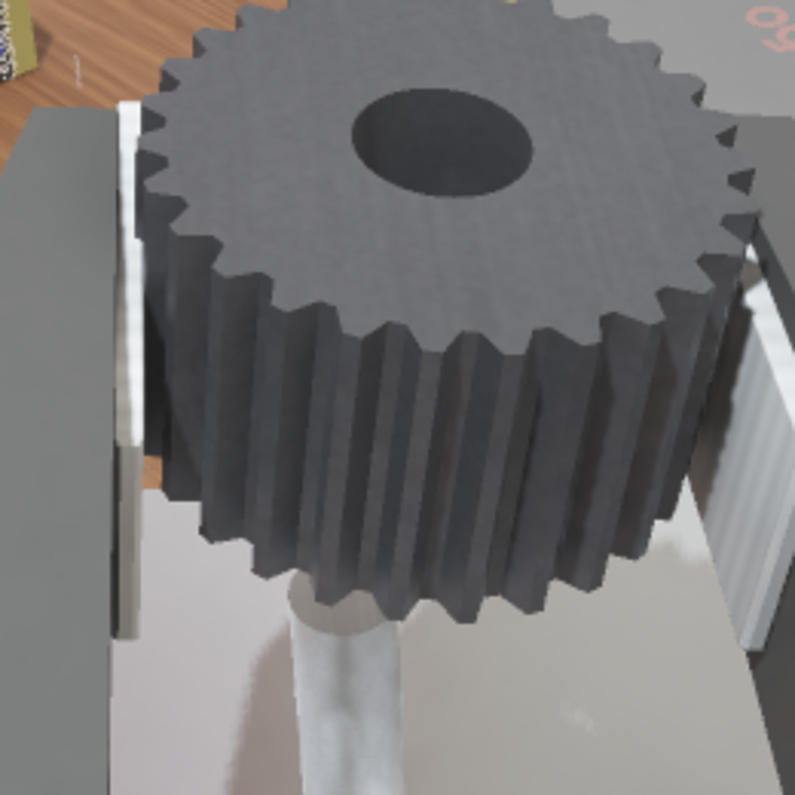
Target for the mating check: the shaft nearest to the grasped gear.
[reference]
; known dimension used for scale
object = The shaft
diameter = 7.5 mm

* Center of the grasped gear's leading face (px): (406, 400)
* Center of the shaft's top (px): (342, 593)
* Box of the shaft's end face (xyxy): [288, 552, 398, 635]
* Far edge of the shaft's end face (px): (341, 552)
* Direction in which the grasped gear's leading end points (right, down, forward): [0.00, 0.81, 0.59]
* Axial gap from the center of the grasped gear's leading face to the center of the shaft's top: 19.7 mm
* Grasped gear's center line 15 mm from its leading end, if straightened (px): (401, 206)
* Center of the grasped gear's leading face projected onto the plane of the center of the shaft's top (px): (412, 618)
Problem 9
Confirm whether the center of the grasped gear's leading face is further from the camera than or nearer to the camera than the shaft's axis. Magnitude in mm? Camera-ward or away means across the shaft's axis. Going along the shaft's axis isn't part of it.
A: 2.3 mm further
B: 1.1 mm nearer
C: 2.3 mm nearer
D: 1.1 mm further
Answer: C
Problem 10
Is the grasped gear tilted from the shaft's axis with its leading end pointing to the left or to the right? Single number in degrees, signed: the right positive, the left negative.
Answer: -7
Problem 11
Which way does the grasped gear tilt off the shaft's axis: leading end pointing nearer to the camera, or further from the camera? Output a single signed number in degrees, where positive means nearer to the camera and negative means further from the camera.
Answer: -3
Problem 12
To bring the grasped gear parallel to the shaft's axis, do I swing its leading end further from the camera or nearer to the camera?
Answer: Nearer
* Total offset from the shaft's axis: 5.2 mm
